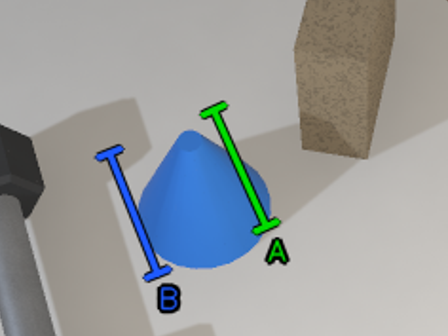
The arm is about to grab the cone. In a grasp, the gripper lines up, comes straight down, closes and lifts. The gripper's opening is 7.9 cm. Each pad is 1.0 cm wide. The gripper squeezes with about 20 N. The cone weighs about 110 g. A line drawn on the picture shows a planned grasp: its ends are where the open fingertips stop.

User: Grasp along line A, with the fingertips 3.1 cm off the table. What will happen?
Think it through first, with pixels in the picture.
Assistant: Open fingertips: (213, 110) and (266, 226)
Way in: clear.
The fingers overlap it by 1.3 cm from their tips.
They meet a corner or a slope.
That's too steep for friction to hold.
Answer: It slips out as the fingers close.
